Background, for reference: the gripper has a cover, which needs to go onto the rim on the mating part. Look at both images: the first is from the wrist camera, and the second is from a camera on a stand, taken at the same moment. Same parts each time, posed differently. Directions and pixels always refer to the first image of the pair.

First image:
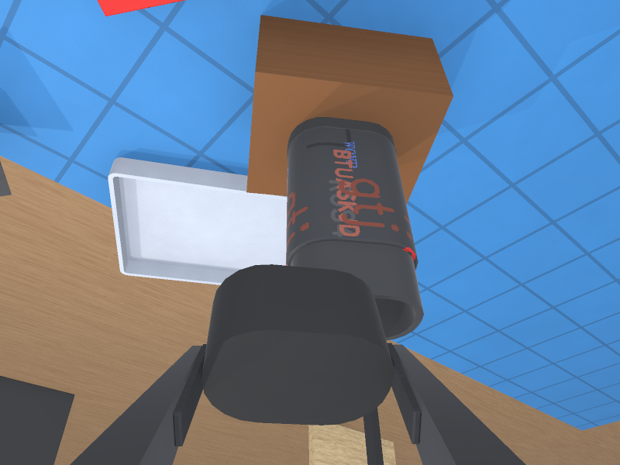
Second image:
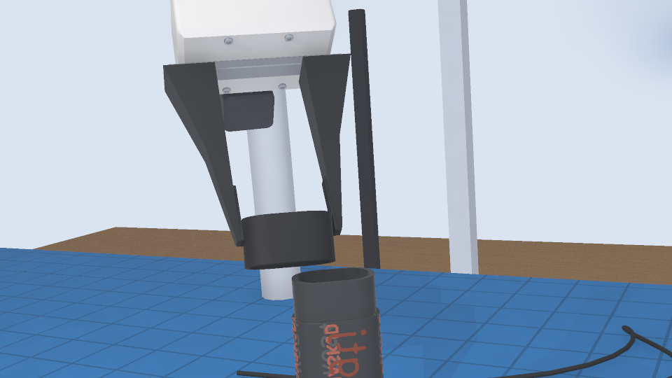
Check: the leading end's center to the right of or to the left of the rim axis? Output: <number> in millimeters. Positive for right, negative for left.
-18.4

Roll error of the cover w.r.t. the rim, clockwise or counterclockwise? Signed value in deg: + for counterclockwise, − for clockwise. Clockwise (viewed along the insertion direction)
-1

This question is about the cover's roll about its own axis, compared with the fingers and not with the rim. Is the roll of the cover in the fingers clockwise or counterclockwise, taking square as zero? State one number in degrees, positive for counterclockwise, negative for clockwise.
-8
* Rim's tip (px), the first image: (356, 318)
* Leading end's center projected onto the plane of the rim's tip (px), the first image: (295, 297)
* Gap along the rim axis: 4.9 mm

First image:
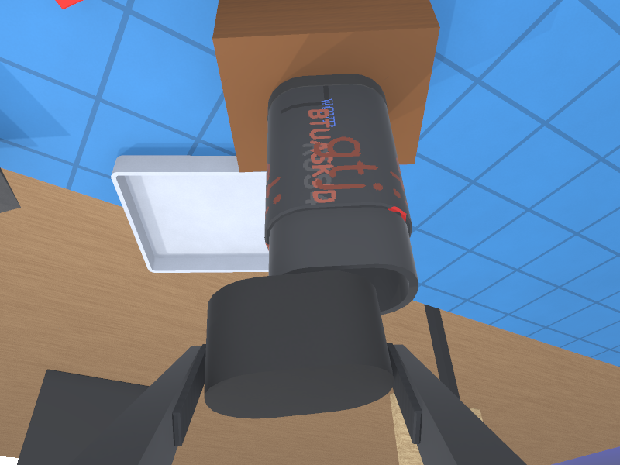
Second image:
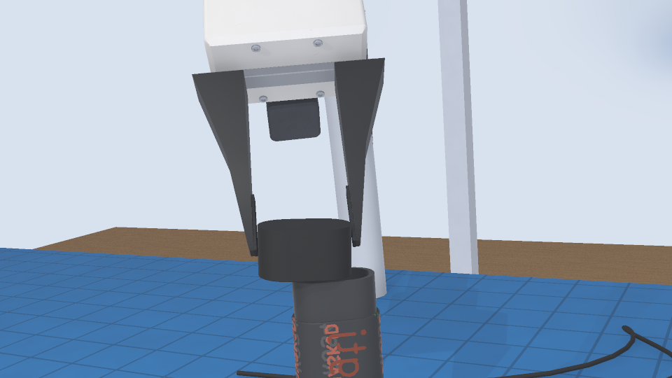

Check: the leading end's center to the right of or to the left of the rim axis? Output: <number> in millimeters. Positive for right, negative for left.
-14.1

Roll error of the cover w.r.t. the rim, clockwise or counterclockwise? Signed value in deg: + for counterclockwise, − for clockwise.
-1

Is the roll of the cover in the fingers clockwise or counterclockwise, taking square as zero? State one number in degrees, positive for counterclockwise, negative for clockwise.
2
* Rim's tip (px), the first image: (343, 293)
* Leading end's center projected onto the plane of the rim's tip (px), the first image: (293, 297)
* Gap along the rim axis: 2.4 mm

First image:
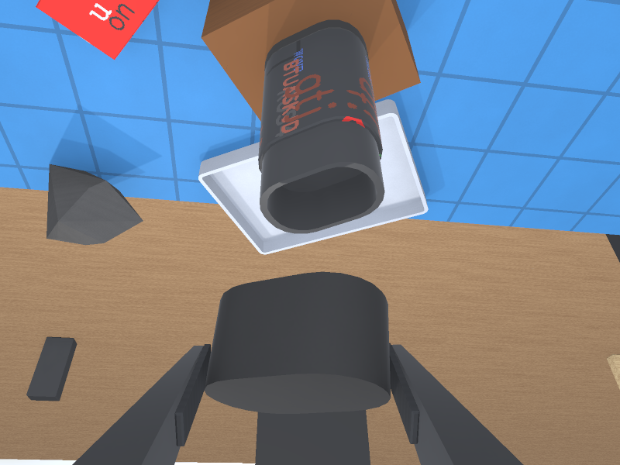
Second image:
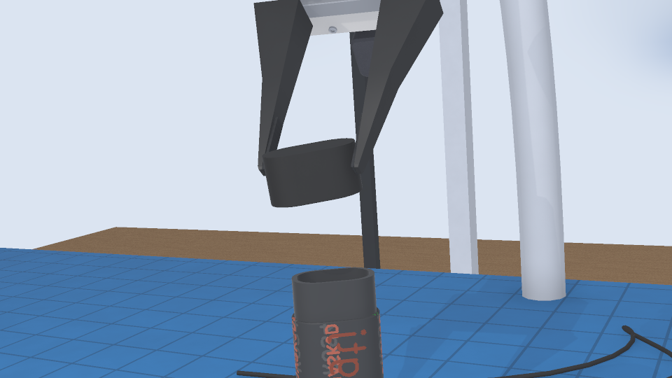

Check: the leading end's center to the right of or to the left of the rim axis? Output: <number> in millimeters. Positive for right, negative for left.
-6.4

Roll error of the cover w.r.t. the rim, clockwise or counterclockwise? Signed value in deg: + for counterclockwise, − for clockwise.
-1

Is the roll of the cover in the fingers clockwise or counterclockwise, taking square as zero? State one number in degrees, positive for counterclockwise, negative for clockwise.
26
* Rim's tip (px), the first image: (321, 200)
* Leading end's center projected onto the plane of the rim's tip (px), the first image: (301, 197)
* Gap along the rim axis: 40.2 mm
